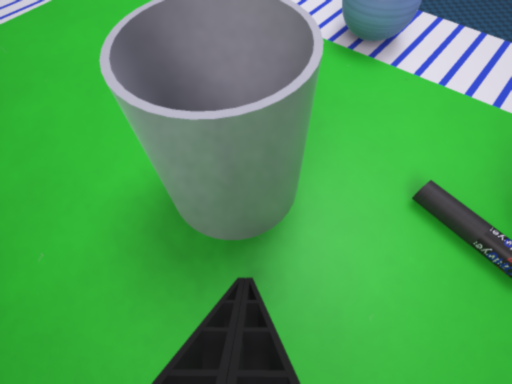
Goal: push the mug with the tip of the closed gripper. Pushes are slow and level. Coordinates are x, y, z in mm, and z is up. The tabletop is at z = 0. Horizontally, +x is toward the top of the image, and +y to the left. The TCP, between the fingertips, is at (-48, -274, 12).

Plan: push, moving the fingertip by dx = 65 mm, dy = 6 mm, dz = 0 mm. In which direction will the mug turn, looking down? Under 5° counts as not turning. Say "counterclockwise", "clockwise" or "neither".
neither

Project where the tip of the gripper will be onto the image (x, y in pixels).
(238, 186)

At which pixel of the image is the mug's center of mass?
(233, 132)

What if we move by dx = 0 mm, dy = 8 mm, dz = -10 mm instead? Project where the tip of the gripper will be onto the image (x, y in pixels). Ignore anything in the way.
(231, 295)

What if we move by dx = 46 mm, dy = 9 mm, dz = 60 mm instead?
(218, 149)
